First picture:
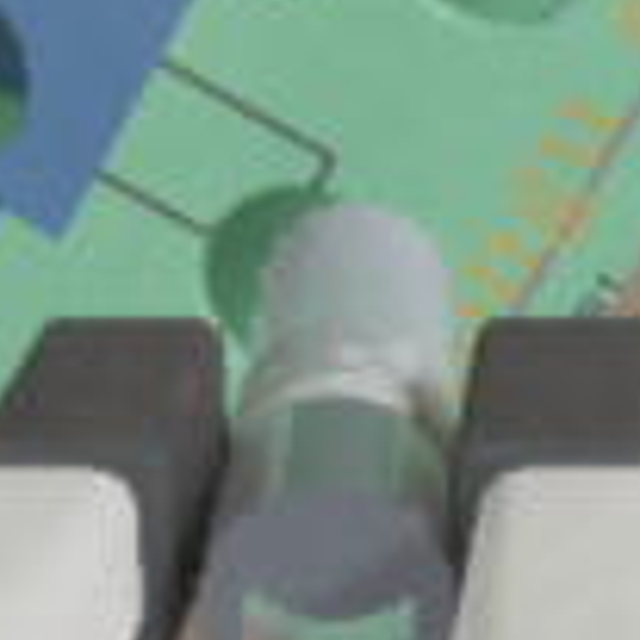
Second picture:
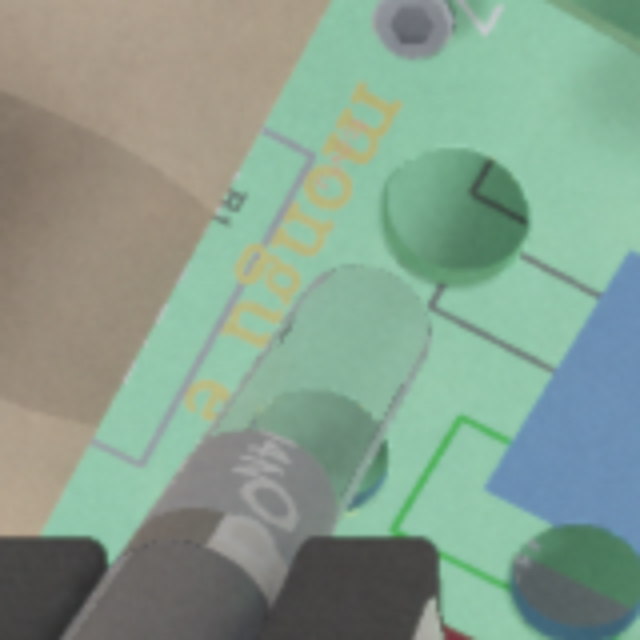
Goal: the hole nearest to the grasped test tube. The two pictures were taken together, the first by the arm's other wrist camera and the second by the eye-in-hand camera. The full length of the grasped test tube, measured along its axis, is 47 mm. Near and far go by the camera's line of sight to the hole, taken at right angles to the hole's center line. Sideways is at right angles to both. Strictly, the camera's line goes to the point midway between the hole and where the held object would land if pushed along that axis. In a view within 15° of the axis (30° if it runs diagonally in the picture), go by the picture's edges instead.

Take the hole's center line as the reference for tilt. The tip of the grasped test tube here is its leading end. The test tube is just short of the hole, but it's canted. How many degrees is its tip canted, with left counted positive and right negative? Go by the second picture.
-4°
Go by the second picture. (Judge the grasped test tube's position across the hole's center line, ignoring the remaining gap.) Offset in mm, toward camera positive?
-4 mm
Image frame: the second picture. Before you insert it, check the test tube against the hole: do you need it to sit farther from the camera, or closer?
Closer
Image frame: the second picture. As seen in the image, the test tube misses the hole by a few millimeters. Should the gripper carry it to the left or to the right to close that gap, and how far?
To the right, 3 mm
